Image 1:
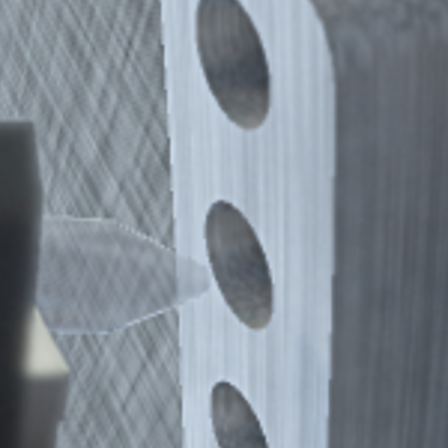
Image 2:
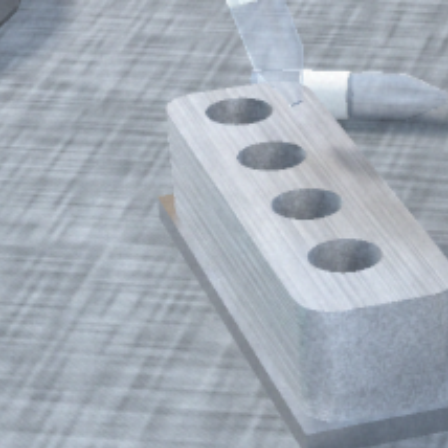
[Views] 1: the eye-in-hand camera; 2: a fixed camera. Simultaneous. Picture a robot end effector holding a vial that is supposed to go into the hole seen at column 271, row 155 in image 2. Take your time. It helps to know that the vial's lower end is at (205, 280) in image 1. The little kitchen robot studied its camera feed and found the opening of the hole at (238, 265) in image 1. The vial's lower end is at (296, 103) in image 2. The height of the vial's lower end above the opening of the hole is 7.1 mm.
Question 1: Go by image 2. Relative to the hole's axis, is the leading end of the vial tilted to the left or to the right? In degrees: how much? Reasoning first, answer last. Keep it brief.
Leading end at (296, 103)
10 mm back along its center line: (276, 52)
If it were straight, that would be at (293, 51)
The difference has a component of 17.1 px to the left
At about 5.56 px/mm, that's 17.1 / 5.56 = 3.1 mm
Its back end leans asin(3.1 / 10) = 18° that way, so its leading end points to the right
So: right, 18 deg

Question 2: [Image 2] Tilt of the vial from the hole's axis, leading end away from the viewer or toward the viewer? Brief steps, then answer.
If it were straight, the vial would be seen about 67° from end-on
It's seen about 78° from end-on
Its back end leans 78 - 67 = 11° away from the viewer, so its leading end points toward the viewer
So: toward

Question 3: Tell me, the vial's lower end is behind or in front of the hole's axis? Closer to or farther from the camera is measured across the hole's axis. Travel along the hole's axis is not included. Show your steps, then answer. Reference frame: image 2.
Image 2: leading end at (296, 103), hole at (271, 155)
Image 1: leading end at (205, 280), hole at (238, 265)
Let g be the gap along the axis, d the offset away from image 2's camera, and s the offset to the right in image 2
s ≈ 5.1 mm
In image 2 it looks 9.2 mm out along the axis: 0.91 g + 0.41 d = 9.2
In image 1 it looks 3.1 mm out along the axis: 0.91 g - 0.33 d - 0.24 s = 3.1
Solving: g = 7.1 mm, d = 6.6 mm
So: behind
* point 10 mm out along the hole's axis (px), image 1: (143, 299)
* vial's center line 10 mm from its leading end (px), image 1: (94, 276)
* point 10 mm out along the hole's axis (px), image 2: (268, 104)
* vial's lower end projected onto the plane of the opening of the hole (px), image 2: (298, 139)
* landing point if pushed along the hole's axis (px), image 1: (275, 255)
